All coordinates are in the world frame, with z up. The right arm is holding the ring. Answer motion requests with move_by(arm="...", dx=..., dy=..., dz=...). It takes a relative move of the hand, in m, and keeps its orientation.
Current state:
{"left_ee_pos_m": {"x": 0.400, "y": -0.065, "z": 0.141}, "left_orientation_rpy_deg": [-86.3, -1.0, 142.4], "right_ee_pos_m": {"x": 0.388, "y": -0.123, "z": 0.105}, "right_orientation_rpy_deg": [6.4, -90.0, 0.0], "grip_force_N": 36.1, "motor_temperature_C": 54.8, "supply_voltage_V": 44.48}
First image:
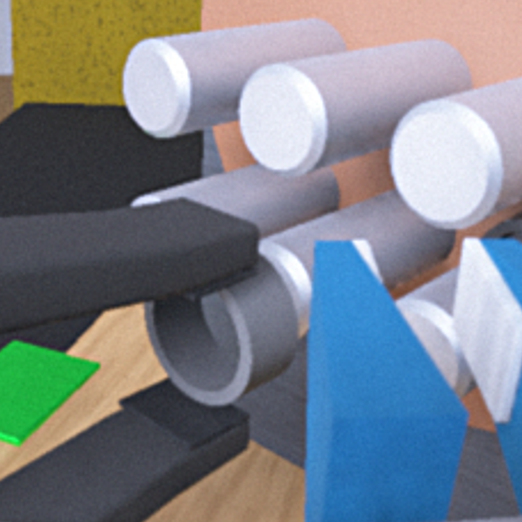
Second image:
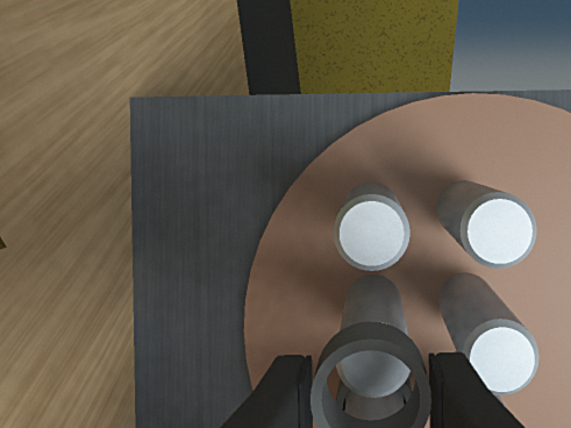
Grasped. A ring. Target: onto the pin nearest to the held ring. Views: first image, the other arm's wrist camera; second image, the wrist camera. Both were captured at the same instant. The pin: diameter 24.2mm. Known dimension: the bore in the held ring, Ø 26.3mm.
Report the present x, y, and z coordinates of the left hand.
{"x": 0.400, "y": -0.065, "z": 0.141}
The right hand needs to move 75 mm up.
move_by(arm="right", dx=0.000, dy=0.000, dz=0.075)
